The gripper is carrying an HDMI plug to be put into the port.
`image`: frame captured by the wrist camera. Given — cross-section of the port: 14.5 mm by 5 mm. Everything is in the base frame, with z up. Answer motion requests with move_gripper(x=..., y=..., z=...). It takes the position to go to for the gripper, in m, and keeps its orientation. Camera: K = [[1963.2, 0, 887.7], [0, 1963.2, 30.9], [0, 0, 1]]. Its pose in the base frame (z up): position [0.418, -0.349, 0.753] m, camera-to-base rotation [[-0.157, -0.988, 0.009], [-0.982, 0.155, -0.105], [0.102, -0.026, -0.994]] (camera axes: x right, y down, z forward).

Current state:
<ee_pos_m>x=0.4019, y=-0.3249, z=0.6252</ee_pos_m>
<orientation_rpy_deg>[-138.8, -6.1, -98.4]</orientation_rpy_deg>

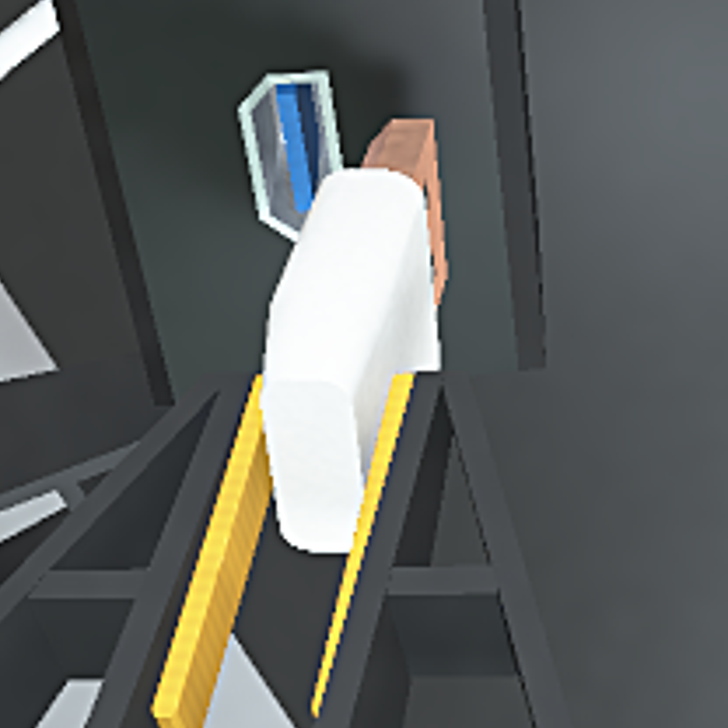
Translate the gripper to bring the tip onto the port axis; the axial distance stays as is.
move_gripper(x=0.4024, y=-0.3166, z=0.6256)
